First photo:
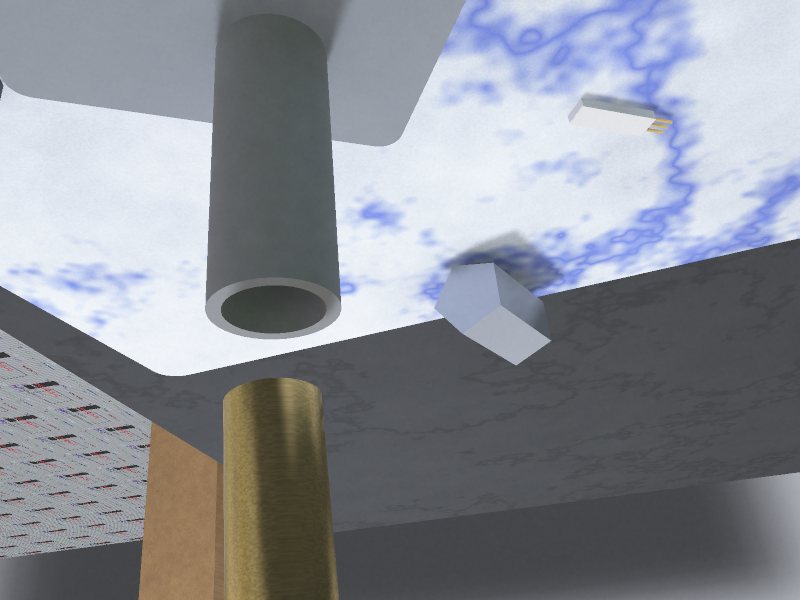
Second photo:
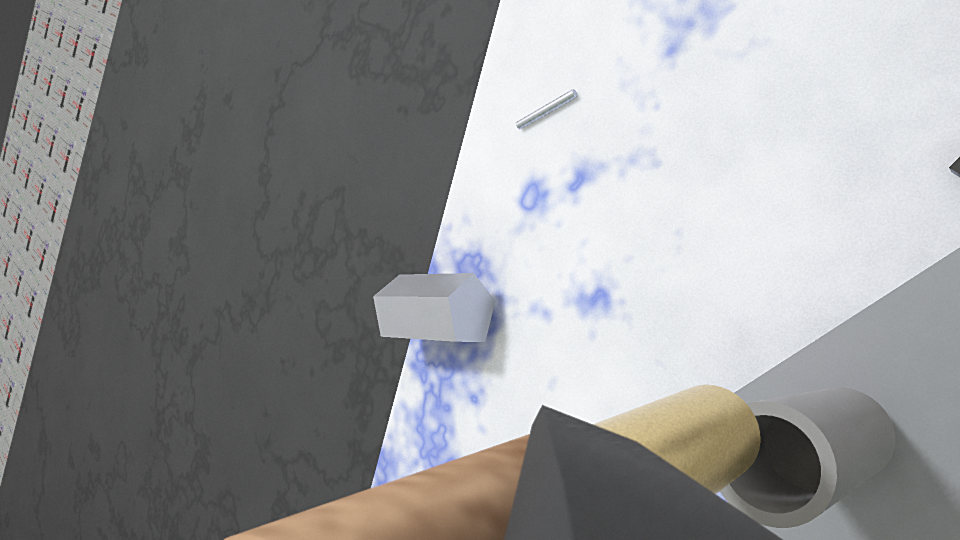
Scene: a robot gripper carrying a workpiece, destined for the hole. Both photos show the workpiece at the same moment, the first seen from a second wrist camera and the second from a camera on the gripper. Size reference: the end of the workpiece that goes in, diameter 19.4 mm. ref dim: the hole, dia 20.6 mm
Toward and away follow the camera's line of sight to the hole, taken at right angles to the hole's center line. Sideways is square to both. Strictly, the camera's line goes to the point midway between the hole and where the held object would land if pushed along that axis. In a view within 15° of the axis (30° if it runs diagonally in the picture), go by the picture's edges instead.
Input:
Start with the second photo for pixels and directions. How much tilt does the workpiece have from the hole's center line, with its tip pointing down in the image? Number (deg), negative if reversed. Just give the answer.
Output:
-6
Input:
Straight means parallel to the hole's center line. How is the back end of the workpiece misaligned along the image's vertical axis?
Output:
Tilted down
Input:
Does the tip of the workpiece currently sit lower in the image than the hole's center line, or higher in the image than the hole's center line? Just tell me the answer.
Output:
higher
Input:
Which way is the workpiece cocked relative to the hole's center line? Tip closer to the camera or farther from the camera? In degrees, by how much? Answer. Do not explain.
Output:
0 degrees
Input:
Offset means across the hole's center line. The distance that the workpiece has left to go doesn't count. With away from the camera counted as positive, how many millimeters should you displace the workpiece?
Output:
-3.2 mm
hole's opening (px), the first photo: [274, 310]
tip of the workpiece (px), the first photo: [273, 400]
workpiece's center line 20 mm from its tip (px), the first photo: [277, 498]
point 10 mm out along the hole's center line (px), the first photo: [274, 357]
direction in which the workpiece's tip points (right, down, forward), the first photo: [-0.14, -0.83, 0.53]
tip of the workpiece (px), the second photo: [711, 431]
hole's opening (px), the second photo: [769, 463]
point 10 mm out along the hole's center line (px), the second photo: [753, 470]
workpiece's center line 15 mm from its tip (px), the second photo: [684, 446]
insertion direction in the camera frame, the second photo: [0.65, 0.09, 0.76]
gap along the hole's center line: 14.9 mm
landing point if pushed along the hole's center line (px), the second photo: [736, 425]
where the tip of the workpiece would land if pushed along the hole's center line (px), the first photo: [272, 333]
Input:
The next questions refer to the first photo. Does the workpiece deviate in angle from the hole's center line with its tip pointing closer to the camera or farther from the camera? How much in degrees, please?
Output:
5 degrees farther
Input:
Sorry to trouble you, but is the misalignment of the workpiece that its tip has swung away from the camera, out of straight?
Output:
Yes
